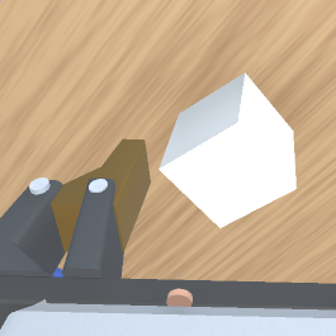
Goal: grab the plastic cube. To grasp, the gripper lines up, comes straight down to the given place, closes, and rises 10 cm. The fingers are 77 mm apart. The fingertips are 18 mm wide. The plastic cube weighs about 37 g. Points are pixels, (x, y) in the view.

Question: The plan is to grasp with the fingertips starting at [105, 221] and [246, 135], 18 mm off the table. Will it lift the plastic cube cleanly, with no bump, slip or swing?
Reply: No.
